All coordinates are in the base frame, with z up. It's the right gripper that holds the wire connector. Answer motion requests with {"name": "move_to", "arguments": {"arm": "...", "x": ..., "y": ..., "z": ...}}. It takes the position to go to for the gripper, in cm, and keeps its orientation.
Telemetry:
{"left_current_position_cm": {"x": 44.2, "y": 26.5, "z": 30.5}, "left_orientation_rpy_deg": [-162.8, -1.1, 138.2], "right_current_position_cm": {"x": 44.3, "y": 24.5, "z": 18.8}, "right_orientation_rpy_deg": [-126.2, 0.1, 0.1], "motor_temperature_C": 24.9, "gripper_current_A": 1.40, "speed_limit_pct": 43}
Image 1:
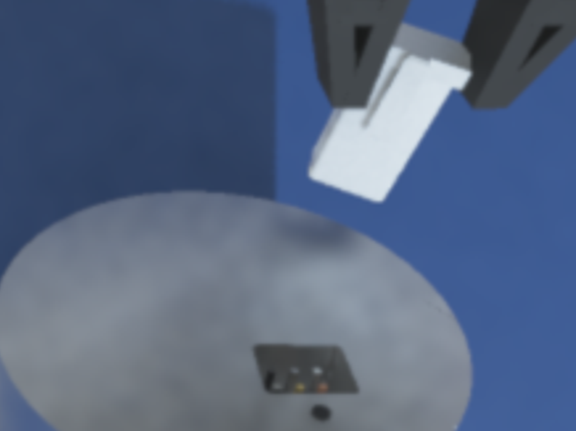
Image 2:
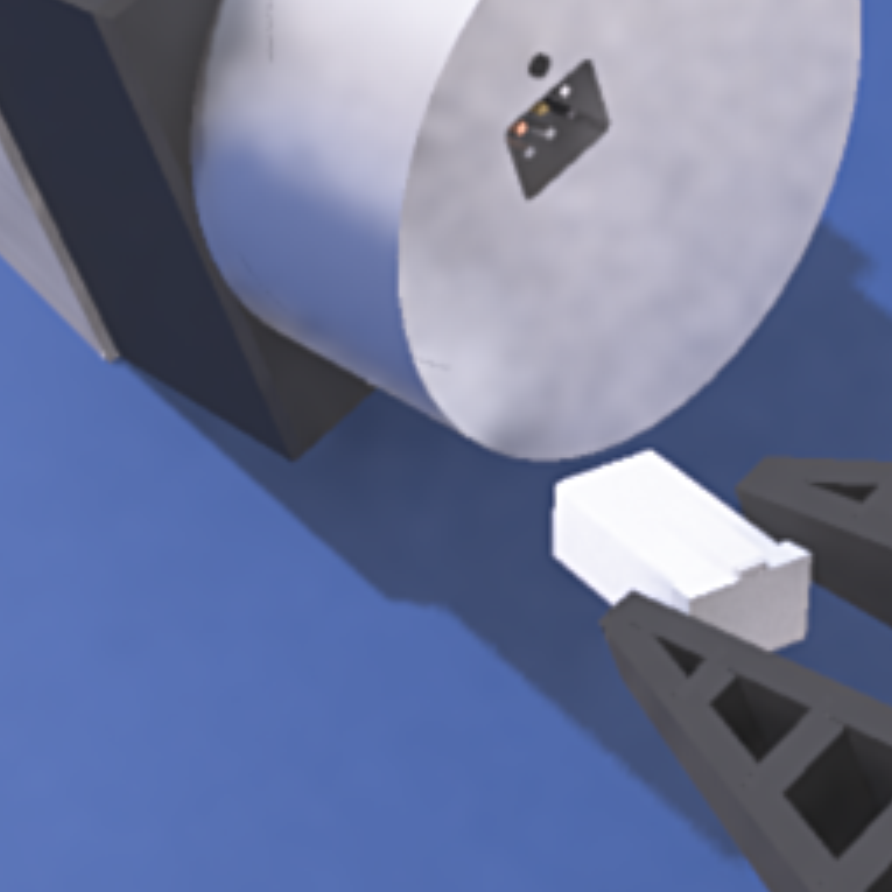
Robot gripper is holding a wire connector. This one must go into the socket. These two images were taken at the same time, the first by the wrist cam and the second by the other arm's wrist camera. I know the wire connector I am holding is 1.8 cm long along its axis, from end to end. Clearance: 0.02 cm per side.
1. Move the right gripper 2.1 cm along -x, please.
{"name": "move_to", "arguments": {"arm": "right", "x": 42.2, "y": 24.5, "z": 18.8}}
